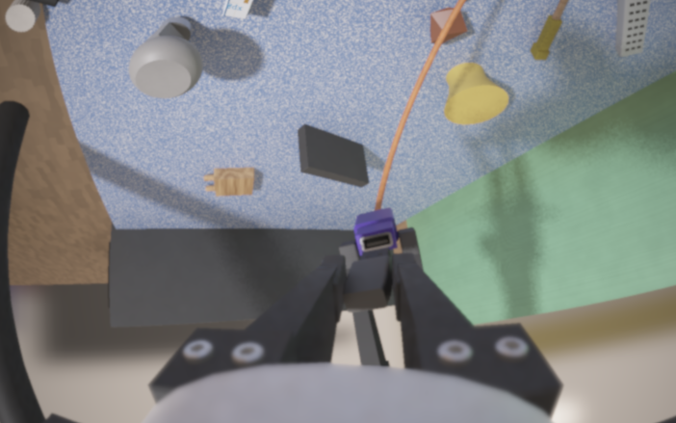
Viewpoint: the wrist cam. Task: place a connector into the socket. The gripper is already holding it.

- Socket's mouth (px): (376, 241)
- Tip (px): (376, 253)
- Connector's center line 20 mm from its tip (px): (370, 277)
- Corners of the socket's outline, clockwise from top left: (362, 239), (388, 234), (390, 243), (364, 249)
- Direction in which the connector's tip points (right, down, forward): [0.15, -0.47, 0.87]
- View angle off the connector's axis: 28 degrees
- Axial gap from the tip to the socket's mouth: 10 mm
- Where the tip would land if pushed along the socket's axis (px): (376, 246)
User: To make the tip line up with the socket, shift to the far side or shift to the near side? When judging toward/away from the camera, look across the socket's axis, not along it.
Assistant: Near side
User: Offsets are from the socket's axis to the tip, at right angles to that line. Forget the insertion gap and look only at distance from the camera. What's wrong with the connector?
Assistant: Too far from the camera.
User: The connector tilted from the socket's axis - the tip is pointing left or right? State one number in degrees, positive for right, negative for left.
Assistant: 7
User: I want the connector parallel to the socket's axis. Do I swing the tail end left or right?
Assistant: Right
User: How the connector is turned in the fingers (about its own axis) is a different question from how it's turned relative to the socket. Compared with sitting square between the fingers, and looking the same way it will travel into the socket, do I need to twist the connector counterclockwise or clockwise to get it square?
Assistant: clockwise
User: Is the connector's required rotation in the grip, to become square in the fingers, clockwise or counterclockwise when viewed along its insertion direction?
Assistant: Clockwise
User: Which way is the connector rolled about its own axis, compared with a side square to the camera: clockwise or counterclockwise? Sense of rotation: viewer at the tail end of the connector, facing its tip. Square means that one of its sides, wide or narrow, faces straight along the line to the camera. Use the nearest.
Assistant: Counterclockwise
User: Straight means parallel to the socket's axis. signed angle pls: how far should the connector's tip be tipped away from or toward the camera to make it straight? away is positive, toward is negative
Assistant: +8°
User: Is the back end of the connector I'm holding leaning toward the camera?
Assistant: No.
